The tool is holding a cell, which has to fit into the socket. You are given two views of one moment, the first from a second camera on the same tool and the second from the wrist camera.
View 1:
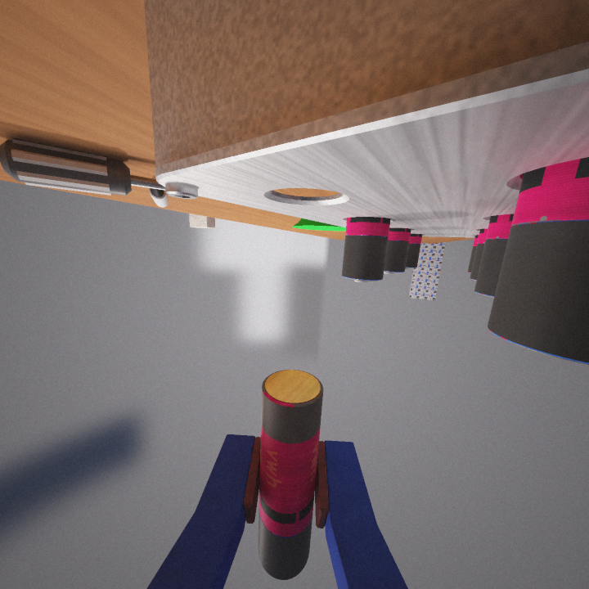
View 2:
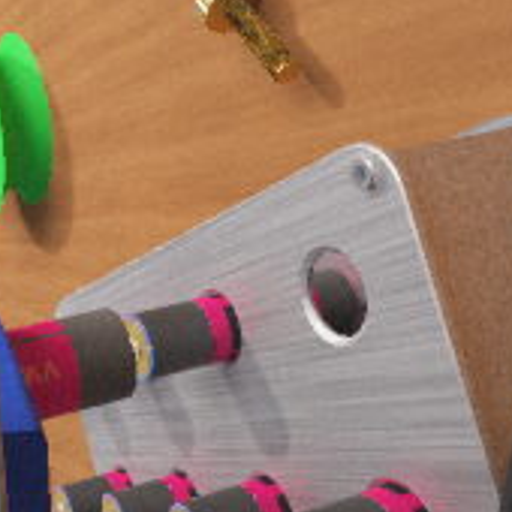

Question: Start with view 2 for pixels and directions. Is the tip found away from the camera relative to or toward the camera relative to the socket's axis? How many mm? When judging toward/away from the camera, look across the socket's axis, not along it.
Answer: Toward, 2.1 mm
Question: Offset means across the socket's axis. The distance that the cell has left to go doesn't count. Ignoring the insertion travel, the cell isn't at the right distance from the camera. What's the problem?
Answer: It's too close to the camera.
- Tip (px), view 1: (292, 384)
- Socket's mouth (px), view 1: (306, 198)
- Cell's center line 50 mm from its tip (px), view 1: (284, 544)
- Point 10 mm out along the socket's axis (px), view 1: (303, 248)
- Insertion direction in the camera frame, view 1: [0.05, -0.98, -0.21]
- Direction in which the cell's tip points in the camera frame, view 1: [0.05, -0.98, -0.21]
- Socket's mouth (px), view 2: (331, 296)
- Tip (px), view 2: (117, 352)
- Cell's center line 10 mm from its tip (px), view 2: (57, 367)
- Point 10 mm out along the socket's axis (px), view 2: (281, 308)
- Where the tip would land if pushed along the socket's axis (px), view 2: (340, 297)
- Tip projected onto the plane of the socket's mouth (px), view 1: (303, 195)
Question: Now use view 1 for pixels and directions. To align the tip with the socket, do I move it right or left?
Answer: Right
